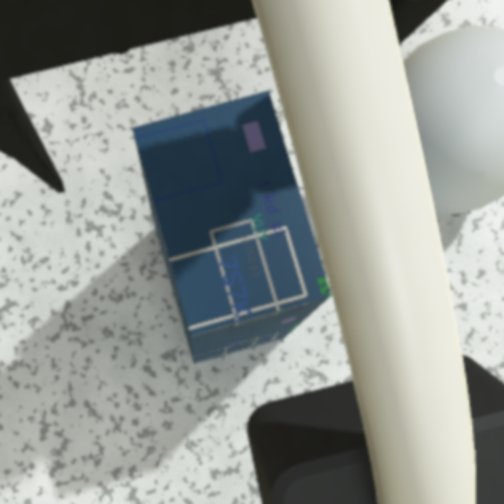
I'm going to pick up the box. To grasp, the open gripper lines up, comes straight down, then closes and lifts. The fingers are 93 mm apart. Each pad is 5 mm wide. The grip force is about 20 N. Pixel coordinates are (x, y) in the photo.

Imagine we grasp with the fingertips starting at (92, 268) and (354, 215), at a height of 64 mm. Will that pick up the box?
Yes
